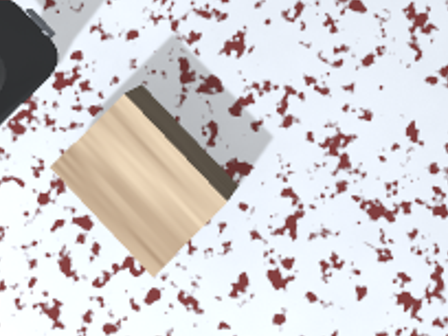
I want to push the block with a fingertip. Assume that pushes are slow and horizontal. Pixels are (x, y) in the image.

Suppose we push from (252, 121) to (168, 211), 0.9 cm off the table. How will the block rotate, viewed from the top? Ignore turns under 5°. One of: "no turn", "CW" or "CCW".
CW
